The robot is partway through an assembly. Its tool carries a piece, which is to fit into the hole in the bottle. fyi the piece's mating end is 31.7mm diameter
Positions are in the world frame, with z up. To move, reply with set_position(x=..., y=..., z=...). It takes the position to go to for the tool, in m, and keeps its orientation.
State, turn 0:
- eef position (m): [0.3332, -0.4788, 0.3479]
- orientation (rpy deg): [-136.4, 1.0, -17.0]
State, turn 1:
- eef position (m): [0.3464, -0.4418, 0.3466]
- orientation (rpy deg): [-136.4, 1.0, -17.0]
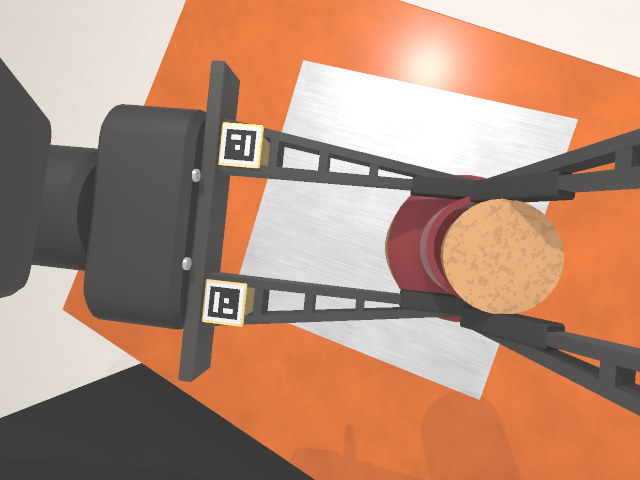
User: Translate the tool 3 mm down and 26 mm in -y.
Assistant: set_position(x=0.3464, y=-0.4678, z=0.3436)
